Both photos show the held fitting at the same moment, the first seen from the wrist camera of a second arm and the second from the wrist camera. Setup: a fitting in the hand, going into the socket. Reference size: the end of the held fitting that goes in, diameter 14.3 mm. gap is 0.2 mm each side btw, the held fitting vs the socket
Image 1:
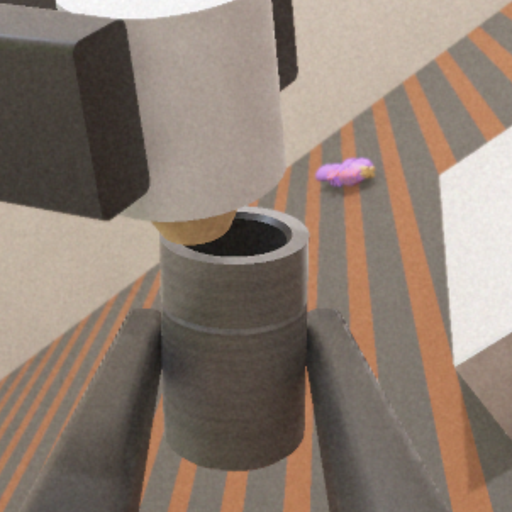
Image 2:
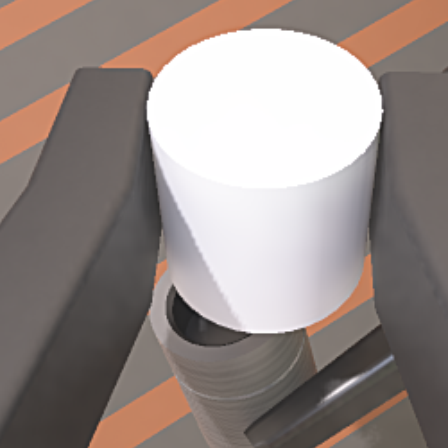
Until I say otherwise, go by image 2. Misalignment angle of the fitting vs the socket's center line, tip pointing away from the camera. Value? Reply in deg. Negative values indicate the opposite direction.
+3
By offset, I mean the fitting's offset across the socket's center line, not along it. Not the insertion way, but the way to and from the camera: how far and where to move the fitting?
4 mm farther from the camera
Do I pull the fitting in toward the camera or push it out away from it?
Push it out away from the camera, 4 mm.
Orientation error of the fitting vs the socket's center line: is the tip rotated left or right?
left
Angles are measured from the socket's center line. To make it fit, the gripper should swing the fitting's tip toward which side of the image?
Right
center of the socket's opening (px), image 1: (234, 233)
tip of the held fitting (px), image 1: (195, 226)
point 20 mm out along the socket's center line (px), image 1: (234, 94)
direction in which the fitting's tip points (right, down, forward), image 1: [0.10, 0.89, 0.44]
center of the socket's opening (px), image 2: (221, 297)
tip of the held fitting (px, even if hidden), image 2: (266, 288)
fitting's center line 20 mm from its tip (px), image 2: (265, 189)
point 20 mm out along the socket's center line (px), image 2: (187, 204)
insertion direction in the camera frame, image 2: [0.16, 0.69, 0.70]
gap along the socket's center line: 3 mm
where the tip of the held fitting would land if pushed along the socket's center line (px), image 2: (270, 301)
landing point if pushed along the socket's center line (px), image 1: (196, 247)
